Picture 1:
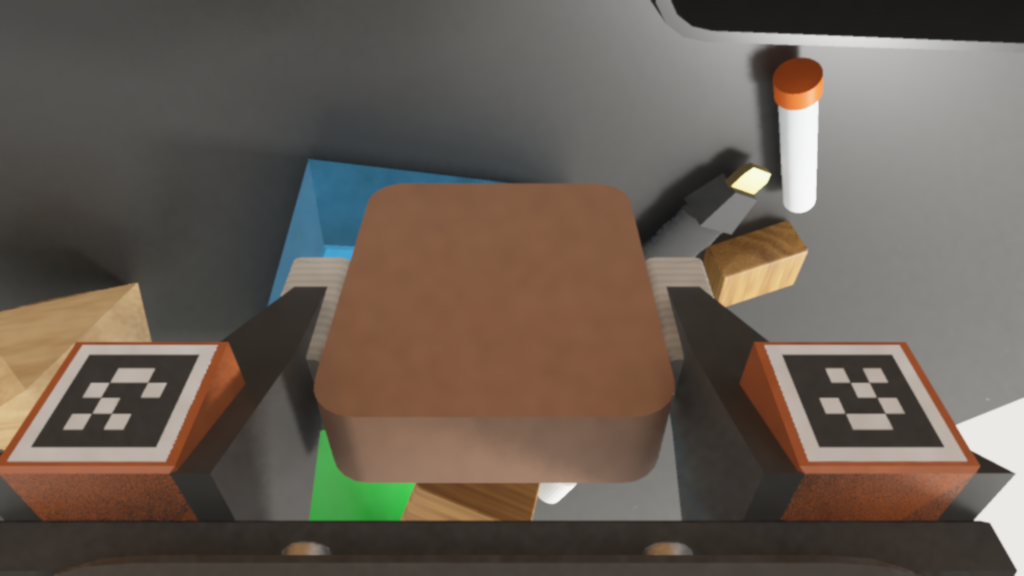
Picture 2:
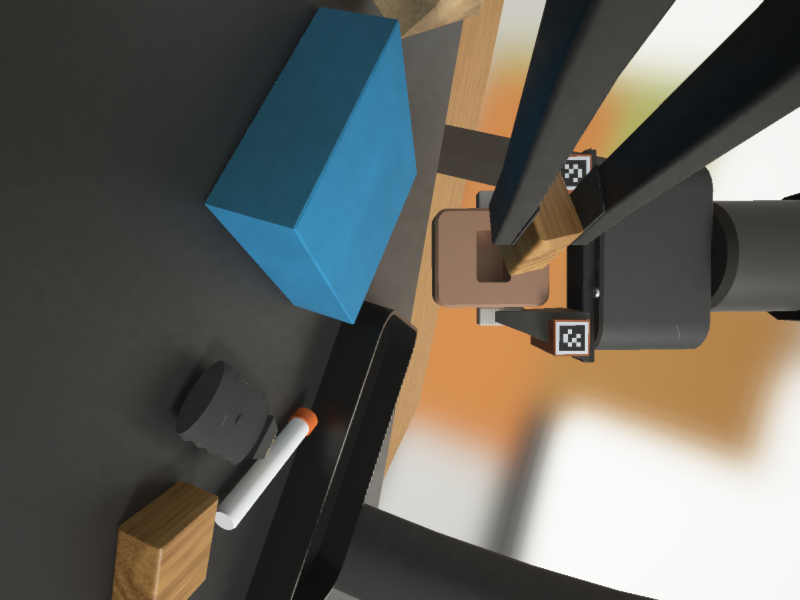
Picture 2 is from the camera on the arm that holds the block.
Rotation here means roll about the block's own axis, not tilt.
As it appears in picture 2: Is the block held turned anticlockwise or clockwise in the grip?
anticlockwise

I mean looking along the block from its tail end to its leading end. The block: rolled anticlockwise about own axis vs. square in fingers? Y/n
yes

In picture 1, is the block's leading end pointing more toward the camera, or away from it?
toward

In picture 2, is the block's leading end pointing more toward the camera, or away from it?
away

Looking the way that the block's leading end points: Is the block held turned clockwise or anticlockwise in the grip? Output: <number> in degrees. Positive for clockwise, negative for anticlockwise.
-13

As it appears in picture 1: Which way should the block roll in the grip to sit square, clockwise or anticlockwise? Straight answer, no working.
anticlockwise
